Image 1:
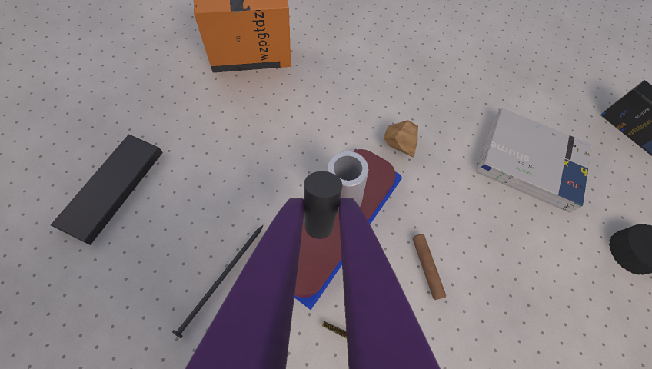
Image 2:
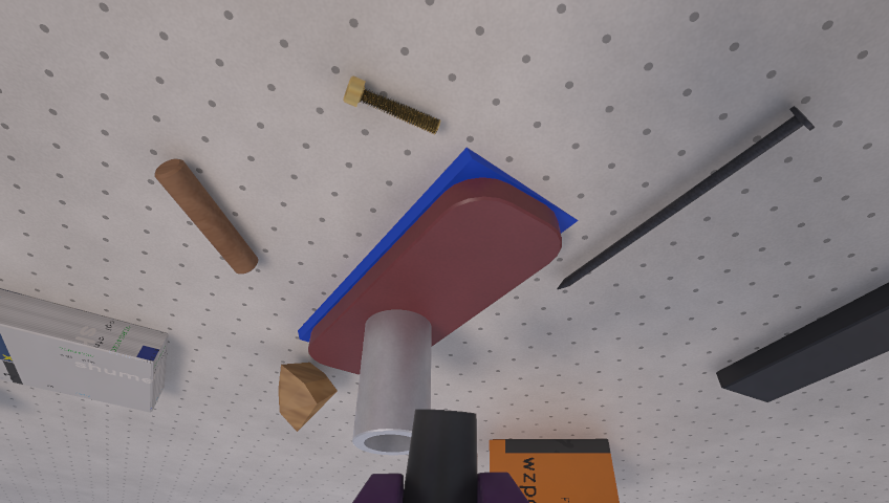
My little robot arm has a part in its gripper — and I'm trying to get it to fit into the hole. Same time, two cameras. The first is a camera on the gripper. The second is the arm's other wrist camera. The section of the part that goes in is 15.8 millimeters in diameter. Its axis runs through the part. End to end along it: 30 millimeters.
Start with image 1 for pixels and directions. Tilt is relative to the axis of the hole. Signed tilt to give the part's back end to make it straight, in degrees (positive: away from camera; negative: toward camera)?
-18°

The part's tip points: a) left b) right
a

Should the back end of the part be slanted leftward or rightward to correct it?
It should be slanted leftward.

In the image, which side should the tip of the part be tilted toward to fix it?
Right

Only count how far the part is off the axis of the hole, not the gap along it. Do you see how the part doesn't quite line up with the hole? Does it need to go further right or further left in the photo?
It needs to go further right.

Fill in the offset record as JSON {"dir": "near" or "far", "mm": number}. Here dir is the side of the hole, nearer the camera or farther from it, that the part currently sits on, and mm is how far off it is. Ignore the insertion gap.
{"dir": "near", "mm": 38.2}

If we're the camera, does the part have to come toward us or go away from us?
away from us

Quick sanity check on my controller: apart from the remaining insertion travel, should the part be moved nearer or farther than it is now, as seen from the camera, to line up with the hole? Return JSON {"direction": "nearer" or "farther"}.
{"direction": "farther"}
